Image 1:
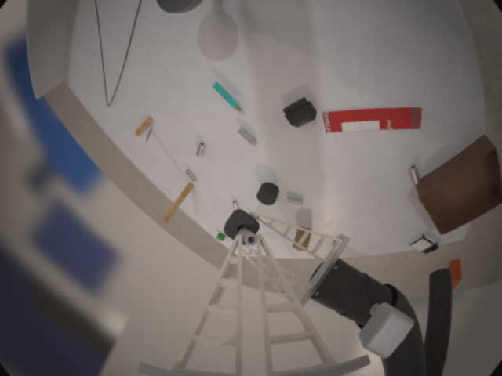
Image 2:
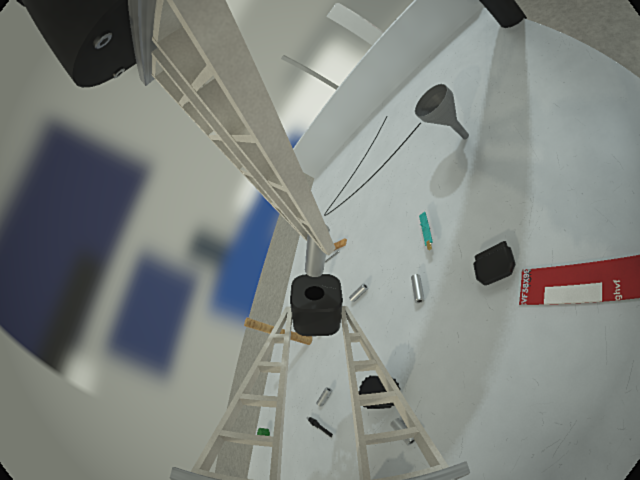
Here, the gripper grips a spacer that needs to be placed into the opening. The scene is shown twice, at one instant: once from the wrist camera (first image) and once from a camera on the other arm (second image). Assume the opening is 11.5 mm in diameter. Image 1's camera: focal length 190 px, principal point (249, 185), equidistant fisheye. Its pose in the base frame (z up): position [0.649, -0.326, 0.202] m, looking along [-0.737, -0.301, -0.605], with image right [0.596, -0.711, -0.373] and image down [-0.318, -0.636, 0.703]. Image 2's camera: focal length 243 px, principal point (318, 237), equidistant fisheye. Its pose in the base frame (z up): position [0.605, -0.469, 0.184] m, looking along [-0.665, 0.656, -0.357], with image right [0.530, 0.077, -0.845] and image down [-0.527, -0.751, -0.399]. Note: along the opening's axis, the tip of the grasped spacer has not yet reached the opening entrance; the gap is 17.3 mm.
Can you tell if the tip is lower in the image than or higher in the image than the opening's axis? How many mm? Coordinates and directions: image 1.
0.1 mm higher

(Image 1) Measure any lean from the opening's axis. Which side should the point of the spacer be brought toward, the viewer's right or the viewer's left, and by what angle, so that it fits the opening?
The viewer's right, 9°

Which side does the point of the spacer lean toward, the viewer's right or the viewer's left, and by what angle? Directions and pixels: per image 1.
The viewer's left, 9°
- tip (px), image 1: (244, 233)
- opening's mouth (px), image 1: (243, 230)
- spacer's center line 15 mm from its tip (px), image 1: (247, 236)
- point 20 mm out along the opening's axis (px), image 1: (244, 234)
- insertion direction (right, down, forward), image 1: [-0.08, 0.06, 1.00]
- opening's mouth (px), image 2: (314, 293)
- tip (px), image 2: (314, 269)
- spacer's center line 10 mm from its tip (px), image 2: (315, 256)
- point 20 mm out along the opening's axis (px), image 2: (313, 266)
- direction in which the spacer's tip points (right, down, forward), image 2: [-0.09, 0.77, 0.63]
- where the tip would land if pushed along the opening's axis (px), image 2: (314, 292)
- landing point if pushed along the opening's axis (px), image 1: (243, 230)

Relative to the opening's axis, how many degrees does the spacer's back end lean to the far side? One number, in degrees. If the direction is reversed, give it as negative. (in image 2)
-7

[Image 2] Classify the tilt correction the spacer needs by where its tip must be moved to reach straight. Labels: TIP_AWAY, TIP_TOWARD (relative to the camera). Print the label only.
TIP_TOWARD
